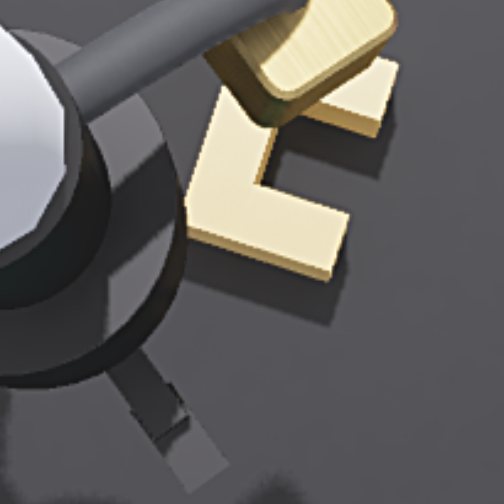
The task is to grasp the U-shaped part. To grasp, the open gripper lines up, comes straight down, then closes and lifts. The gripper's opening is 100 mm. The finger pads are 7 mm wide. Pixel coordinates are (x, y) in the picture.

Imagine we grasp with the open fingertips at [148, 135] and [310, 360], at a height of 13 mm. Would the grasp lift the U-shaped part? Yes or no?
No
